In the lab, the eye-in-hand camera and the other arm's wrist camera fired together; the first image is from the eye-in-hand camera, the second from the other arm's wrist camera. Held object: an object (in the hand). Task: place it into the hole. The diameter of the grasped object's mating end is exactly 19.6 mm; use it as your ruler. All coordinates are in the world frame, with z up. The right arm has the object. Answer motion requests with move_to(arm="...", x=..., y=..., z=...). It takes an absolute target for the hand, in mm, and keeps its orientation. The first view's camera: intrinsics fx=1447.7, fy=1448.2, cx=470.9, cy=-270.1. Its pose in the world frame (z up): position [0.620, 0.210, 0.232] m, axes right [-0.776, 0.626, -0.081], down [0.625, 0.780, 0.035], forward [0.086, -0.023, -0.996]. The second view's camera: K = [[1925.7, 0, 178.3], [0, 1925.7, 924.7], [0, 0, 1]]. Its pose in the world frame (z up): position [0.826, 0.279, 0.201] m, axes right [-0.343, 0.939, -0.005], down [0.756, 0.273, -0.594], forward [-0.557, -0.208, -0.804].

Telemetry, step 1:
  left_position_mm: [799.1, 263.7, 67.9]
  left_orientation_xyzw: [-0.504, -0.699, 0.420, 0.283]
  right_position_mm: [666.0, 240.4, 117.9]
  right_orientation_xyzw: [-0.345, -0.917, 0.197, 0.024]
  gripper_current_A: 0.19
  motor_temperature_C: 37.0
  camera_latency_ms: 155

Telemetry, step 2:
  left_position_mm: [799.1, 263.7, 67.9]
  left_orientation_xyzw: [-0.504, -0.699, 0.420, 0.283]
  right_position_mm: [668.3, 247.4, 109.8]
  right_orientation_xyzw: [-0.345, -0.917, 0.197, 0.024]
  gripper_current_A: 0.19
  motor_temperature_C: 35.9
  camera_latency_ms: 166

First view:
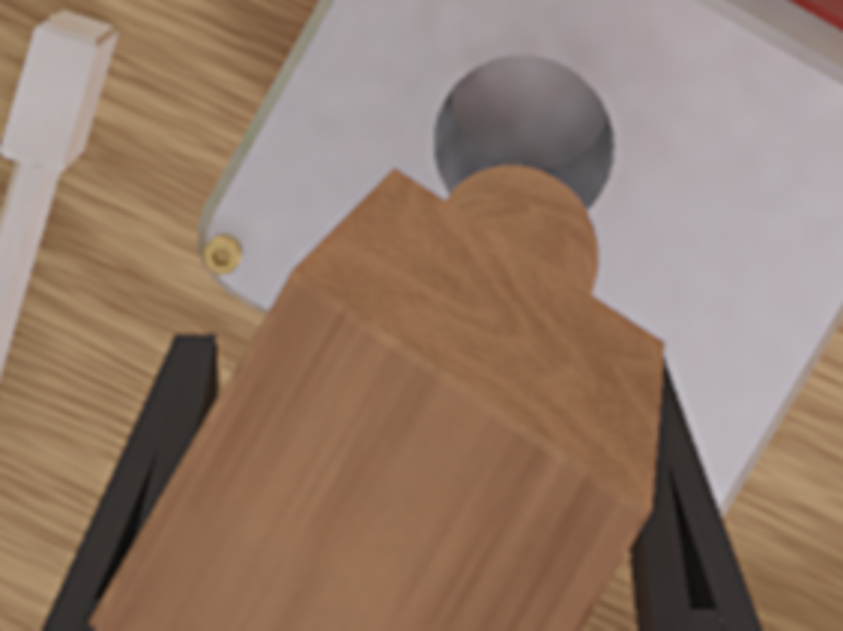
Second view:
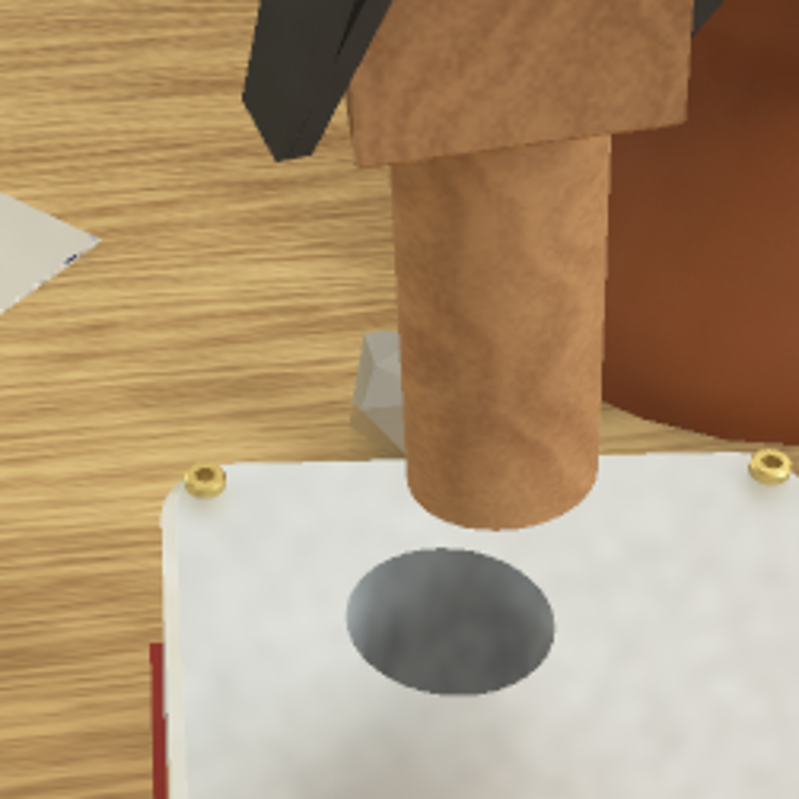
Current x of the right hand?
668.3 mm
